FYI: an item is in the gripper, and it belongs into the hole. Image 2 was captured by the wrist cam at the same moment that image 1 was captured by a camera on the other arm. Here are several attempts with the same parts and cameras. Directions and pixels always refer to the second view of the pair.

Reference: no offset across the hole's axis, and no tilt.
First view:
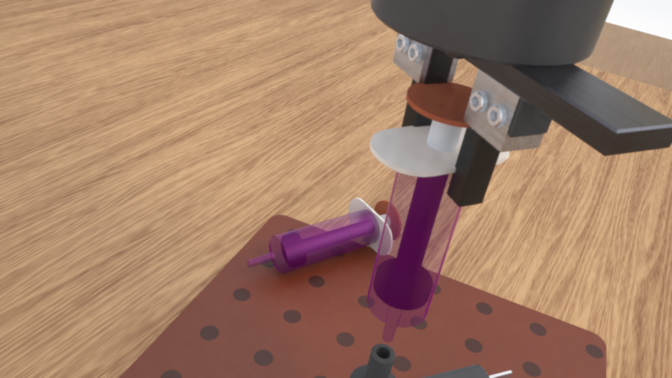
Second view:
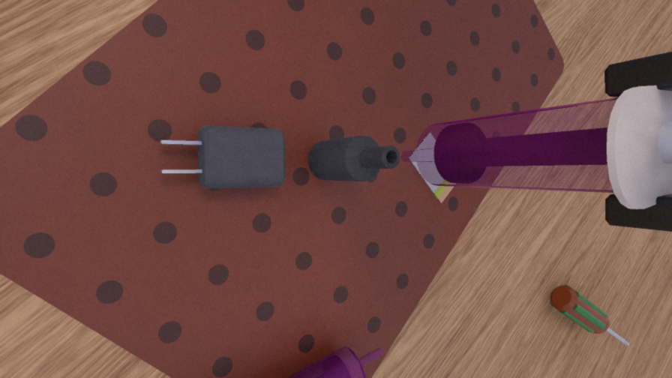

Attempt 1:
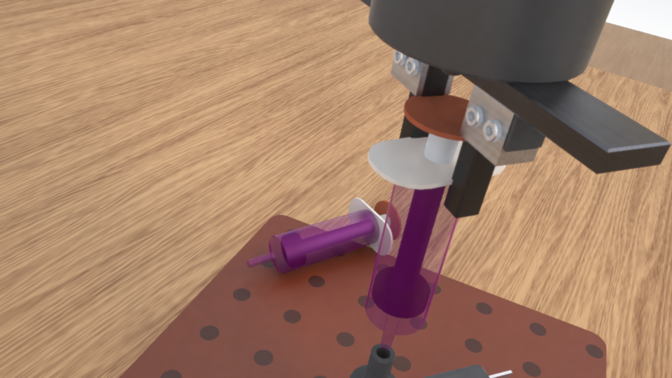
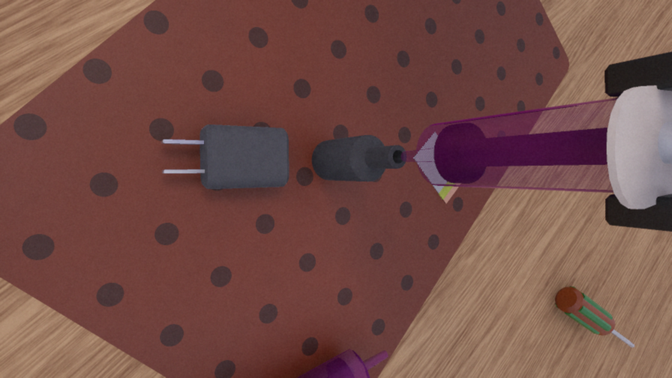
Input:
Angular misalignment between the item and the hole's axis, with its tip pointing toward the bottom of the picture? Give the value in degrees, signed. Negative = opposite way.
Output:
0

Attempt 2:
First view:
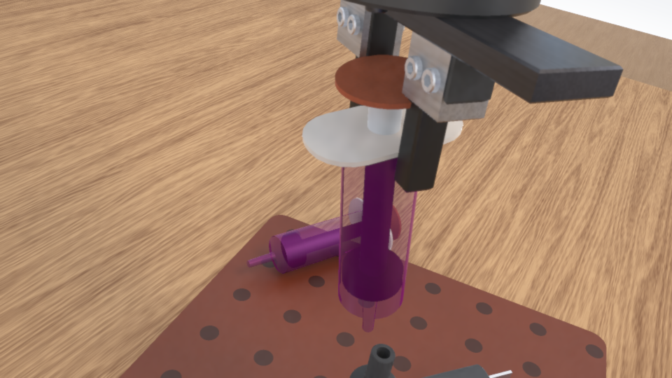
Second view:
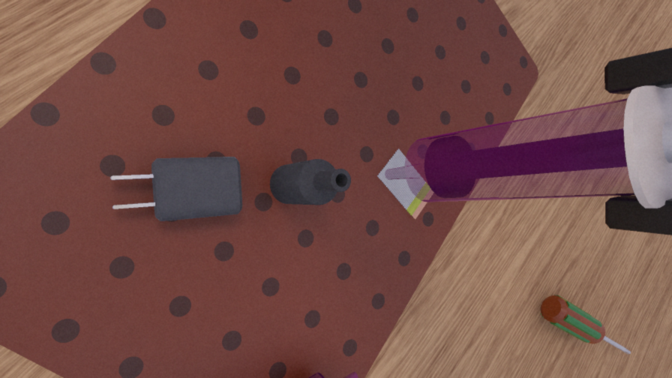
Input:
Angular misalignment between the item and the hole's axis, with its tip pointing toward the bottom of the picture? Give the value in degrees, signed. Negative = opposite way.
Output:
1

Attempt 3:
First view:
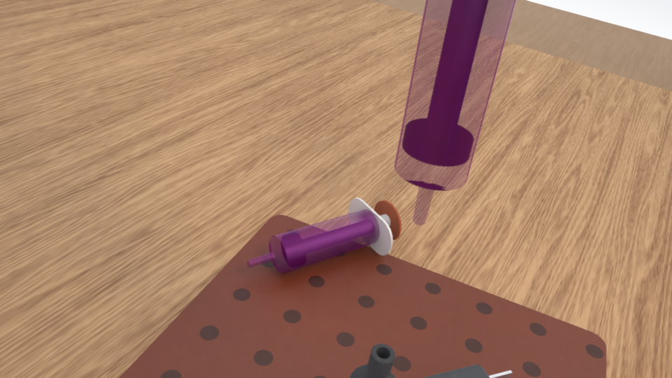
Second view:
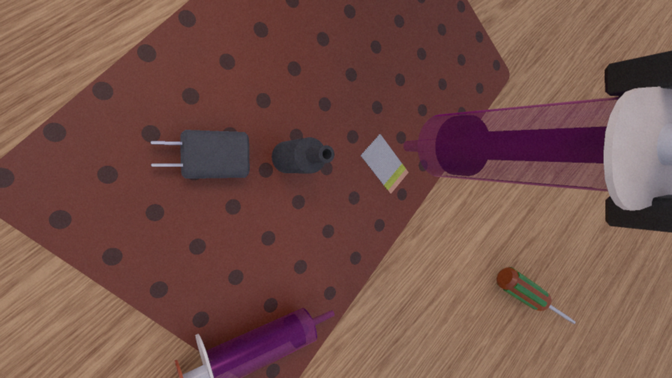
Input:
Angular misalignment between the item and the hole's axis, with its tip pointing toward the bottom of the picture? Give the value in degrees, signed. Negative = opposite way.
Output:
-3

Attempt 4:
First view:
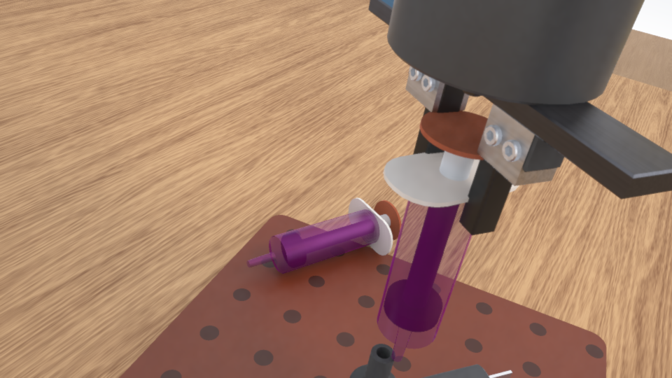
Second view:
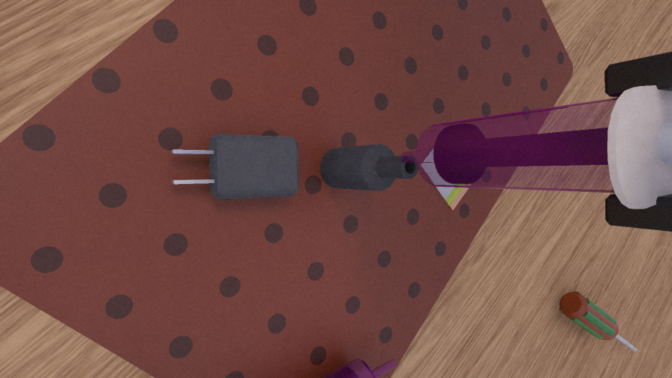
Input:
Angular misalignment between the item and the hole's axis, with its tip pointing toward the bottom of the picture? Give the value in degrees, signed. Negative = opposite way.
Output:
0
